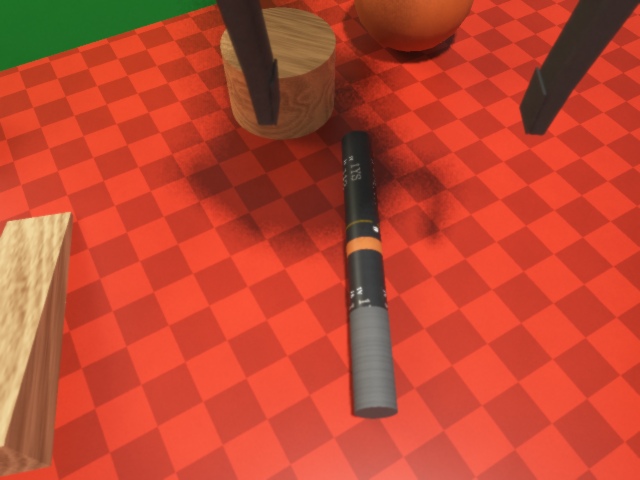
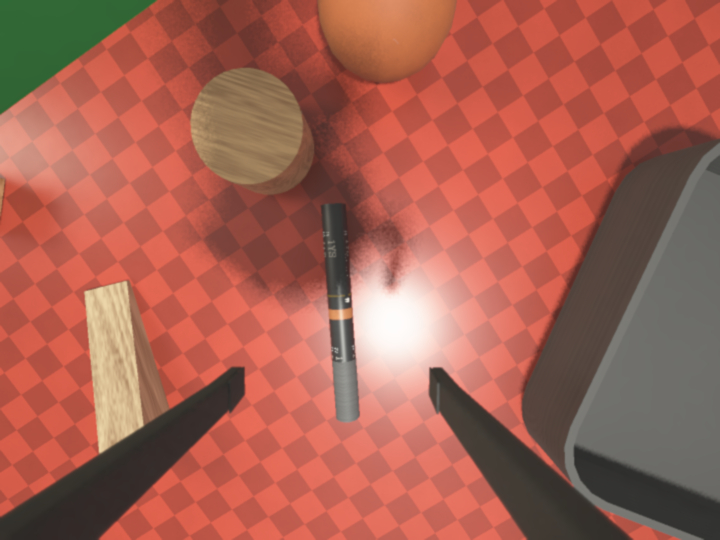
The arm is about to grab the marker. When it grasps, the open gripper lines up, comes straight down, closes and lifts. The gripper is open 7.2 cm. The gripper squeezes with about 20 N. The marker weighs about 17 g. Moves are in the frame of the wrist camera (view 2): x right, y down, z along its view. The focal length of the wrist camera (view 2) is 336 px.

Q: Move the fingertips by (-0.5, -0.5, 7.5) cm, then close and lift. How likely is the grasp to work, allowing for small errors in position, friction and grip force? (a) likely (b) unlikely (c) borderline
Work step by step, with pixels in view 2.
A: Open fingertips: (278, 332) and (395, 333)
Their height above the table: 2.1 cm
Way in: clear.
Between the pads: nothing. They close 0.5 cm short of it.
Answer: b

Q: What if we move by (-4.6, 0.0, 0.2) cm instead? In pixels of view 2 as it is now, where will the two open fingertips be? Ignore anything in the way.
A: (130, 378) and (310, 379)

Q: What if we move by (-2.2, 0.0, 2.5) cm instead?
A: (216, 362) and (371, 363)

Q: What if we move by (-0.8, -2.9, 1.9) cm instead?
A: (240, 302) and (401, 303)

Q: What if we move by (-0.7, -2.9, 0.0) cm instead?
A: (226, 305) and (410, 306)

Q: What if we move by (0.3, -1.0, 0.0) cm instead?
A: (251, 355) and (435, 356)

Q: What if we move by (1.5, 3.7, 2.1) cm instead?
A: (293, 446) and (451, 447)
